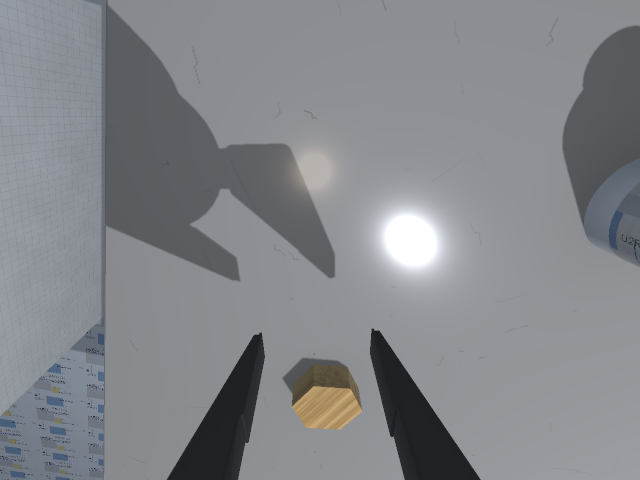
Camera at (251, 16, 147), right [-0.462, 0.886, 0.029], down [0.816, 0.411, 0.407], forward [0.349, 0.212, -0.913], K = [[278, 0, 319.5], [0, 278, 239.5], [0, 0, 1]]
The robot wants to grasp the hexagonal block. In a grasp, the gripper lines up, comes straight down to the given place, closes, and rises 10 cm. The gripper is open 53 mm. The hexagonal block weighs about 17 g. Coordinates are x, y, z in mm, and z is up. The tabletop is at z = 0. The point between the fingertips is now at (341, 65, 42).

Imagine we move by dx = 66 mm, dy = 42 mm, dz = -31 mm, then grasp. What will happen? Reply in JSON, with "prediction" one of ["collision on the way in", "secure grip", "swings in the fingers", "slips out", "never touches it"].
{"prediction": "secure grip"}
